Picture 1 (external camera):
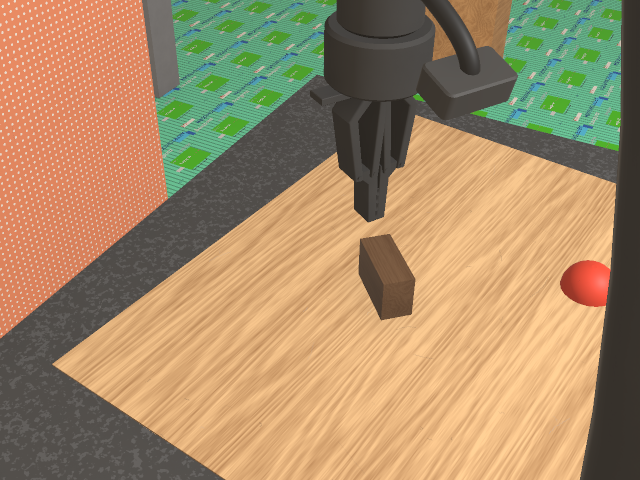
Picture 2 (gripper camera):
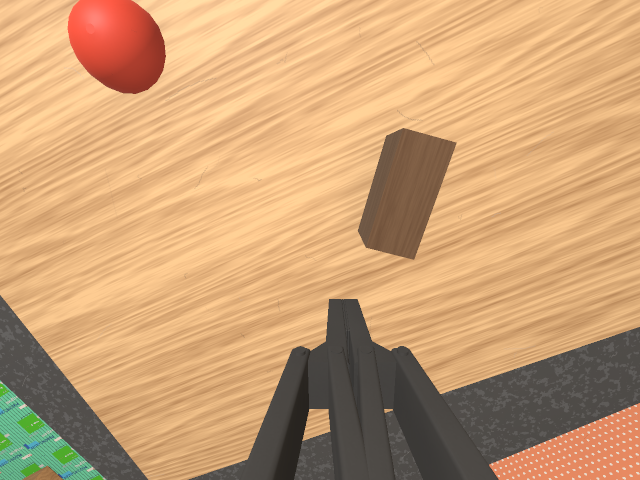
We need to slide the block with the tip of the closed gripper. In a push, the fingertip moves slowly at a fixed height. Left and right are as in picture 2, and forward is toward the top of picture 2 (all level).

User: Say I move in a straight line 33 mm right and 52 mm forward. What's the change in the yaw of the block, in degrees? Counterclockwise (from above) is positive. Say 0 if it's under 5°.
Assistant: 18

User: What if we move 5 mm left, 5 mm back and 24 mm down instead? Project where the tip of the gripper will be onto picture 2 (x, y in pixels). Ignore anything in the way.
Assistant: (333, 305)

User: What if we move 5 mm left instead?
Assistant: (335, 316)

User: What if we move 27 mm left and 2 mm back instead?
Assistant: (298, 318)
